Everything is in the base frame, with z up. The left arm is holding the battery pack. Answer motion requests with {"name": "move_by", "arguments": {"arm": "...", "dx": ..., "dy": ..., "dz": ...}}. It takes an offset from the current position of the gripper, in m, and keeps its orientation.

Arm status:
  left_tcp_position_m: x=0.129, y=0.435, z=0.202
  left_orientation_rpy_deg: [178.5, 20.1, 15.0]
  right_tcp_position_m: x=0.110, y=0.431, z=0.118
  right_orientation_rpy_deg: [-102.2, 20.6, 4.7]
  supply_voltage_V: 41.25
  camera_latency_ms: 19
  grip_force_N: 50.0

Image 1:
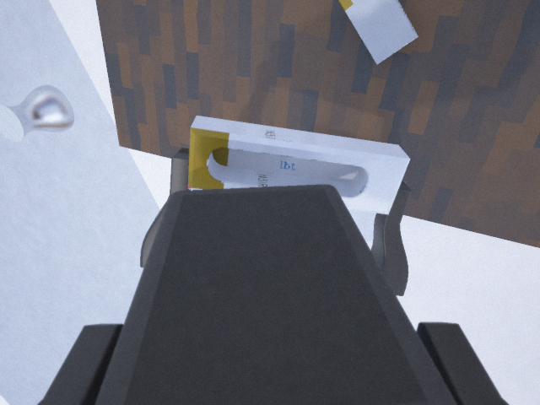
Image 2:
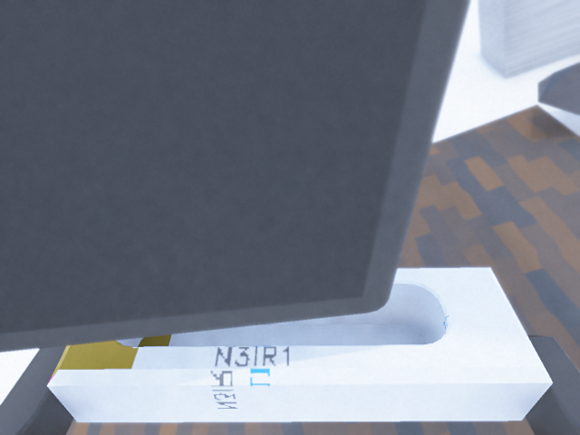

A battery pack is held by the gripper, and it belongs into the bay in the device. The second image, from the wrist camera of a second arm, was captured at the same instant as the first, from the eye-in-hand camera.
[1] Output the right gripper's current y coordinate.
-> 0.431
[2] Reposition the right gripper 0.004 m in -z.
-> {"name": "move_by", "arguments": {"arm": "right", "dx": 0.000, "dy": 0.000, "dz": -0.004}}
